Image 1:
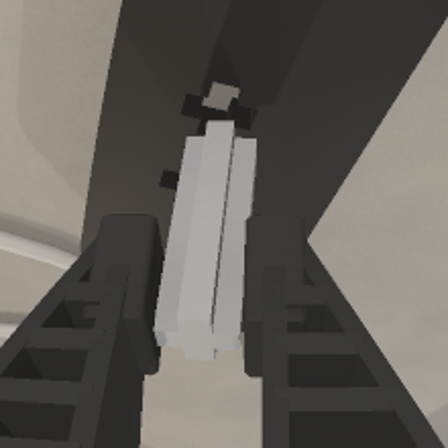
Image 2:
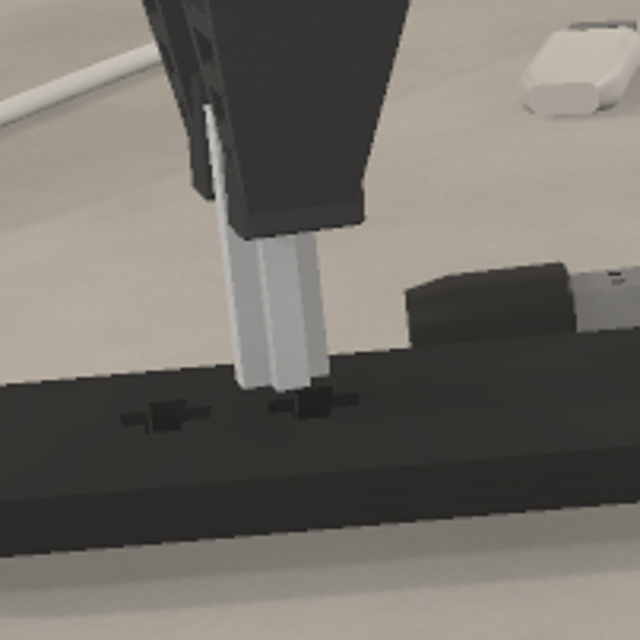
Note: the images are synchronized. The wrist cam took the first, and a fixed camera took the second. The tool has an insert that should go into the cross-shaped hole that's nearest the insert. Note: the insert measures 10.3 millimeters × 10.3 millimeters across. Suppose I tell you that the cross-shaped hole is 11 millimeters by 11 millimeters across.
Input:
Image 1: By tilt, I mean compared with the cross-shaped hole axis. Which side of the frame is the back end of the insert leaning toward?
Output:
Left

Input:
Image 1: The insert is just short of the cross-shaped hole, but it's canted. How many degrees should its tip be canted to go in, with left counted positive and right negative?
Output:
+2°

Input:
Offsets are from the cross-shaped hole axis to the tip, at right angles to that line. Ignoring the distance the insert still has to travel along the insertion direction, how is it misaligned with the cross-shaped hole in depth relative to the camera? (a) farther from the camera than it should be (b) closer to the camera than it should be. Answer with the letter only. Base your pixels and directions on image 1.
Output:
a

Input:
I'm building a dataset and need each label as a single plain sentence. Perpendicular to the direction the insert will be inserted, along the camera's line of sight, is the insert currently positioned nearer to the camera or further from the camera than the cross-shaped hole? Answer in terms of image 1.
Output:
It is positioned further from the camera.

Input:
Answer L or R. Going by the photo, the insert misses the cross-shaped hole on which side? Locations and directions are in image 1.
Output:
R

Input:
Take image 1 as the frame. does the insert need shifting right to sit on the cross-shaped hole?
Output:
no

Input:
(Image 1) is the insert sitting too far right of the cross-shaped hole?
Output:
yes

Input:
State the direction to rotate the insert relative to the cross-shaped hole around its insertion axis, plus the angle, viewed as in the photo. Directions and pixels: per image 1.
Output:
clockwise, 17°
